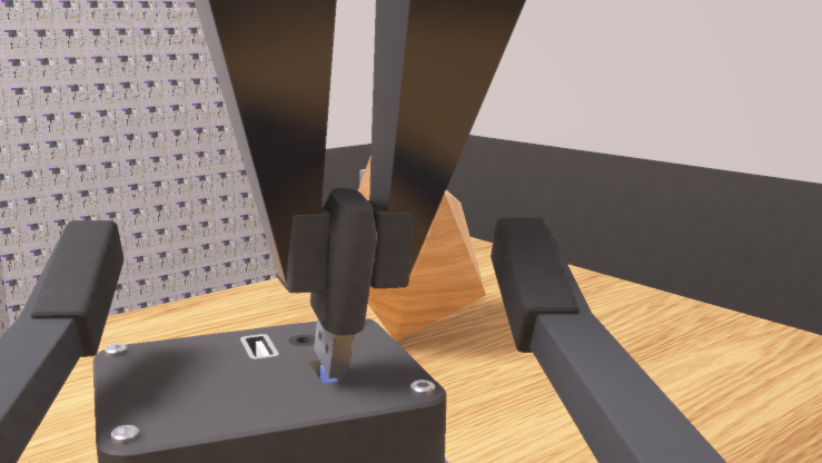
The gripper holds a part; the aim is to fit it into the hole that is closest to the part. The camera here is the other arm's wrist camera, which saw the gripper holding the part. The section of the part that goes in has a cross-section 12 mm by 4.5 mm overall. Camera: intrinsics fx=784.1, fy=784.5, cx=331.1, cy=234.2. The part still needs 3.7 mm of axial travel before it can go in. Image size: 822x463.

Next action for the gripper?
Swing the part's tail end 7° to the left and 9° away from the viewer, pivoting on its leading end. Move the part 1 mm to the left and 4 mm away from the viewer. Then push it straight in.
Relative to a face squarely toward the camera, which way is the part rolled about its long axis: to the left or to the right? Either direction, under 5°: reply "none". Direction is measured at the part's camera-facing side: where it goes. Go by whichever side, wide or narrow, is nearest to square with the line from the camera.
Right
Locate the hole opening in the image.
(325, 370)
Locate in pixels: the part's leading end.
(330, 363)
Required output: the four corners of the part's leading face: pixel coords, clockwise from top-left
(313, 349), (332, 348), (348, 377), (328, 379)
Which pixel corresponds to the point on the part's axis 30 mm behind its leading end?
(345, 239)
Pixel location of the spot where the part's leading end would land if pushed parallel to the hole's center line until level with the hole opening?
(330, 378)
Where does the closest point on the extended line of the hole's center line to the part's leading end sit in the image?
(325, 355)
